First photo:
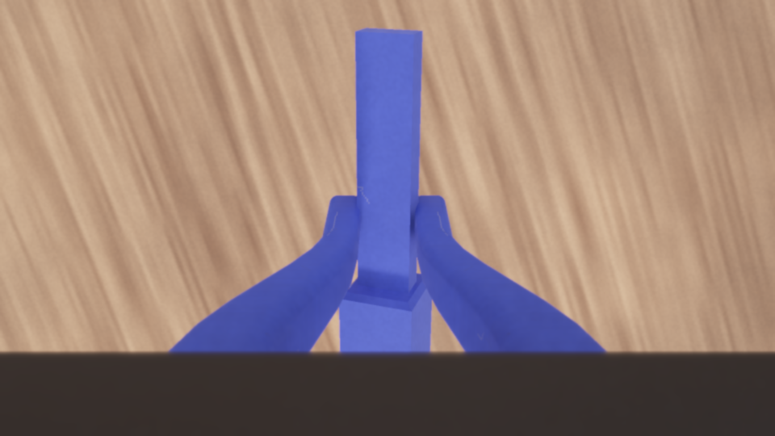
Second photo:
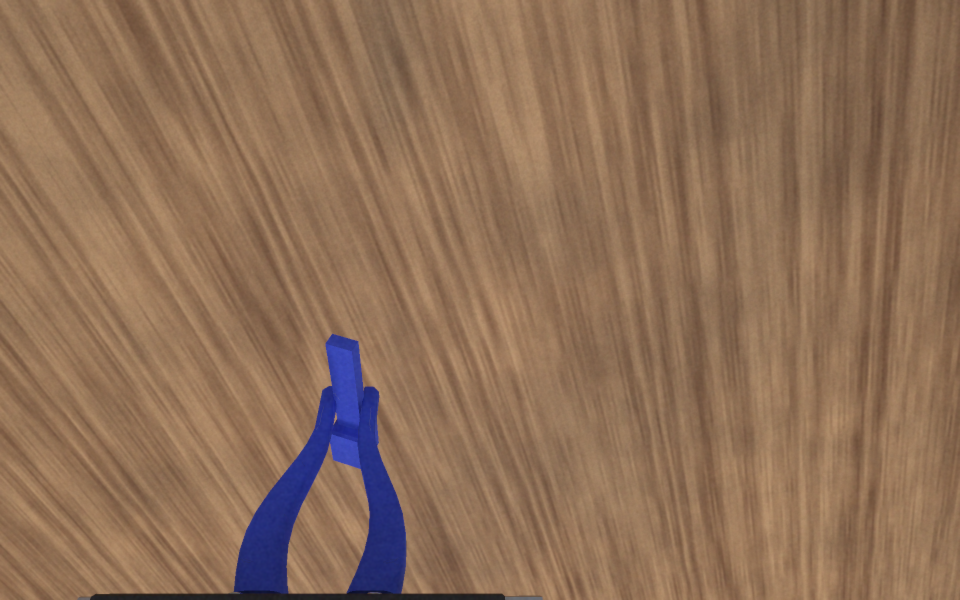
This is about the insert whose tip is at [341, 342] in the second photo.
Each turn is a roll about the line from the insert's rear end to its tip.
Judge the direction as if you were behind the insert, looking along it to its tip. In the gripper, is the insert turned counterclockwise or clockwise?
counterclockwise

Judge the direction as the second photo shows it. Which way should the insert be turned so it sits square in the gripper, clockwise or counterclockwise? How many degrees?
19° counterclockwise
